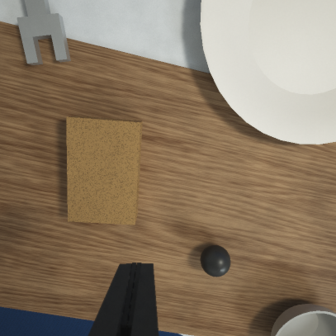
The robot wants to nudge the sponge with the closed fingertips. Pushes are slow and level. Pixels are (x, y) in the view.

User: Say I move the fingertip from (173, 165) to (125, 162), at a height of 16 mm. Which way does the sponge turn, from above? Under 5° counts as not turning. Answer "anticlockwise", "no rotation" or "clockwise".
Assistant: anticlockwise
